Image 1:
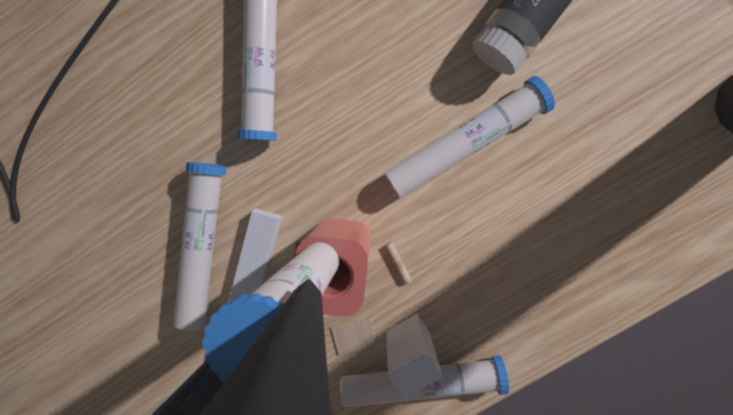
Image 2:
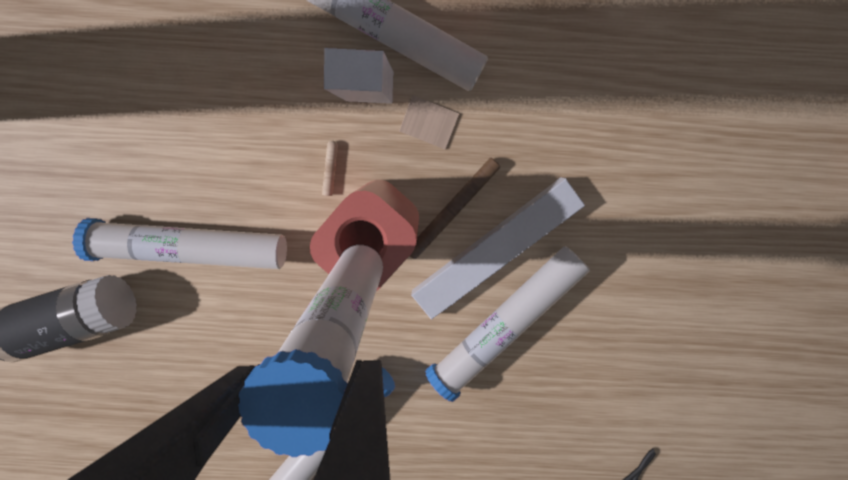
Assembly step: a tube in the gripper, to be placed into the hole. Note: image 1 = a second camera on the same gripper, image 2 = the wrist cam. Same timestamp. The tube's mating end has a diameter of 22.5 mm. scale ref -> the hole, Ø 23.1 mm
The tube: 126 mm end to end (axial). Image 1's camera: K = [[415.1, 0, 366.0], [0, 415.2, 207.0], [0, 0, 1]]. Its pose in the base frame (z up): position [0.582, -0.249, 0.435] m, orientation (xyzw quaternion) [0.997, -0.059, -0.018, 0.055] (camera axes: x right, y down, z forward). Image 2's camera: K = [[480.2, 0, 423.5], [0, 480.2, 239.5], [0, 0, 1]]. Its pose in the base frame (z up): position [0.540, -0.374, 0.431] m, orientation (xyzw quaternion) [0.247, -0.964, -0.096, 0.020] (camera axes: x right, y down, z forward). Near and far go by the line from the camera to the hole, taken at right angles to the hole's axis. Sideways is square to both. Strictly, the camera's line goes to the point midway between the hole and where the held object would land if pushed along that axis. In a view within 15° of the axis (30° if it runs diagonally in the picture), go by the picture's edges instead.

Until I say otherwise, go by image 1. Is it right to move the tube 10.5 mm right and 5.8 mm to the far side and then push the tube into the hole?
Not yet. Swing the tube's back end 2 degrees right, pivoting on its leading end. Then make that move, and guide it straight in.
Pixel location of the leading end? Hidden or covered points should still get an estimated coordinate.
(320, 260)
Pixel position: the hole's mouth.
(331, 276)
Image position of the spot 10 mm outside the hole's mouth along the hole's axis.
(329, 281)
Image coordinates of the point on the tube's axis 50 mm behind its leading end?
(302, 281)
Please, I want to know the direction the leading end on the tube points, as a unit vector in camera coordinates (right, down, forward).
[0.06, -0.07, 1.00]
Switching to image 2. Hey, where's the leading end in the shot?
(361, 266)
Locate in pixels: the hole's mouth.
(360, 243)
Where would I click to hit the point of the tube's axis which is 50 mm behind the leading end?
(344, 301)
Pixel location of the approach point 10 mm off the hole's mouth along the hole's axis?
(358, 247)
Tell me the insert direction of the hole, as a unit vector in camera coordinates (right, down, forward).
[0.01, -0.19, 0.98]
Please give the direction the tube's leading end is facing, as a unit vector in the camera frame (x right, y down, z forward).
[0.01, -0.24, 0.97]
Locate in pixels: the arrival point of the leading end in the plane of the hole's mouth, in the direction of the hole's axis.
(361, 265)
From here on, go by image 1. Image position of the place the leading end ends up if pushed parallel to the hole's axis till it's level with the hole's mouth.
(320, 260)
